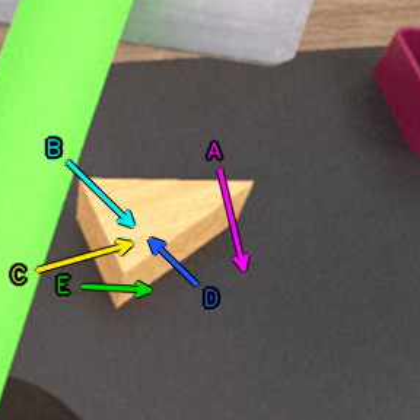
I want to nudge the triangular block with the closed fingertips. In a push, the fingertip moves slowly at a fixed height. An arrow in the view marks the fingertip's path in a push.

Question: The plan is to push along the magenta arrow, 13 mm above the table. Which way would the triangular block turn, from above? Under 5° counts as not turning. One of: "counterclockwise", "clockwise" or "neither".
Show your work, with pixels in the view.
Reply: The push goes from (220, 170) to (243, 268).
In the view, it goes mostly down.
The center of mass is at (148, 228). Projected to the push's height, it's at (147, 234).
The push's line passes right of the center of mass.
Pushing down, right of the center of mass, turns it clockwise.
Answer: clockwise
